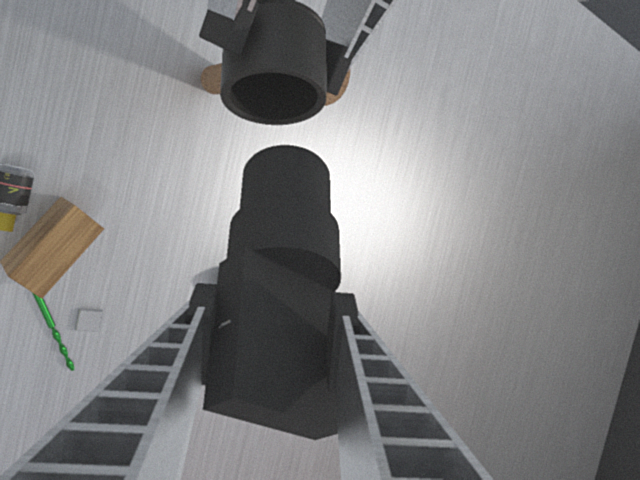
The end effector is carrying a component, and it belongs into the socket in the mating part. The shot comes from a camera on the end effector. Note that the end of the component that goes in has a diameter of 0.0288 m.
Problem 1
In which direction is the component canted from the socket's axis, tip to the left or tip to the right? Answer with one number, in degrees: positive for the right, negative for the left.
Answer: 1
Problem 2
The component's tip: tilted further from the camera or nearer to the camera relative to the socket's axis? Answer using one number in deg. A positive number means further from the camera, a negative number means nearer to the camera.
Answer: 18
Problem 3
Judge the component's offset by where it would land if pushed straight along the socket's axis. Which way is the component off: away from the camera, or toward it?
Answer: away
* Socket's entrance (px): [273, 99]
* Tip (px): [286, 174]
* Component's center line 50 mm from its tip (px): [282, 309]
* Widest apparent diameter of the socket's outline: 88 px
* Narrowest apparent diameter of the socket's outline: 47 px
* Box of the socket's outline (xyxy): [229, 74, 317, 121]
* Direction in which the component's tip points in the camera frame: [-0.01, -0.82, 0.57]
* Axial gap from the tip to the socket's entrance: 25.7 mm
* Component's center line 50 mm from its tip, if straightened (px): [285, 326]
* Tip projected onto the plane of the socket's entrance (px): [287, 105]
